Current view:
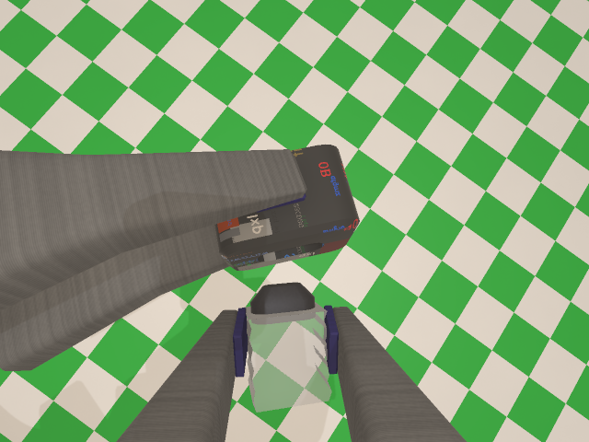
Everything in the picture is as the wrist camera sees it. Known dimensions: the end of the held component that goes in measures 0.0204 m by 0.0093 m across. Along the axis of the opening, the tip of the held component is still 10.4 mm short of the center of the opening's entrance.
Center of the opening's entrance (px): (290, 252)
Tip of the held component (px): (281, 284)
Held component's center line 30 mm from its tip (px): (287, 379)
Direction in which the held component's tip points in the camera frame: [-0.06, -1.00, 0.01]
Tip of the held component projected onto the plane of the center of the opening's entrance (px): (275, 253)
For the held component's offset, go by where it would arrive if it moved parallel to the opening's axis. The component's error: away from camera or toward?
Toward the camera.
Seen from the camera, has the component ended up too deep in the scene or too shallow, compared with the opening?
Too shallow
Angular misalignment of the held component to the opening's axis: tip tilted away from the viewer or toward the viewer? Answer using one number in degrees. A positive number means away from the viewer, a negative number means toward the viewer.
-17
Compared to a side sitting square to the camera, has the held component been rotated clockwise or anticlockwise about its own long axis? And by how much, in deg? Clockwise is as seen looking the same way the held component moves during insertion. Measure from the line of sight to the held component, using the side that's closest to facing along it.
Clockwise, 9°
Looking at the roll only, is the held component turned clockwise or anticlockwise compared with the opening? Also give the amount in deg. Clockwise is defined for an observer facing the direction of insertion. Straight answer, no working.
Clockwise, 8°
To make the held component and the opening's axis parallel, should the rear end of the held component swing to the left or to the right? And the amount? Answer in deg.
Right, 9°
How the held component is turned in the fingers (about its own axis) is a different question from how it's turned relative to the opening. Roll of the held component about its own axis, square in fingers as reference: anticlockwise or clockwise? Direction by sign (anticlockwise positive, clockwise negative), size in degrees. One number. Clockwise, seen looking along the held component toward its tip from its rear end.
-10
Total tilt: 20°
